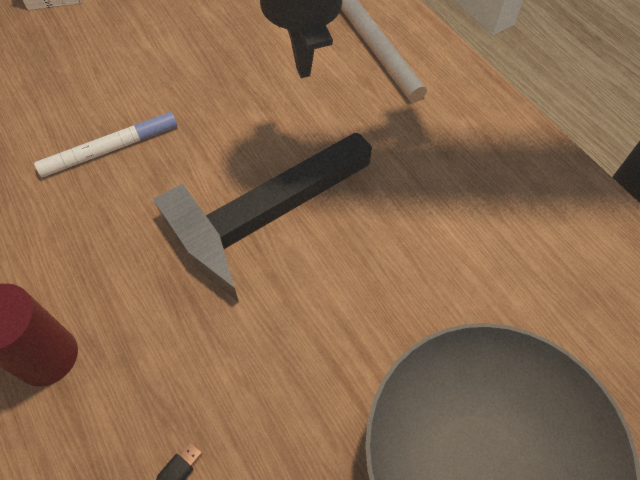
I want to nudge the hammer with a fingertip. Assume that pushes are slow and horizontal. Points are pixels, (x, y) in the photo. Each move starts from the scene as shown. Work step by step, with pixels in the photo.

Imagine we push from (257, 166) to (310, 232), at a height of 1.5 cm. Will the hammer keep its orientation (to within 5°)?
Center of mass: (205, 231)
Looking along the push, its line passes 7.7 cm left of the center of mass.
Pushing on the left turns it clockwise.
Answer: No

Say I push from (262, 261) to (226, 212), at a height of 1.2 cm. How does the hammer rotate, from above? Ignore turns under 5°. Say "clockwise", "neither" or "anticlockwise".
Center of mass: (205, 231)
Looking along the push, its line passes 2.7 cm right of the center of mass.
Pushing on the right turns it counterclockwise.
Answer: anticlockwise
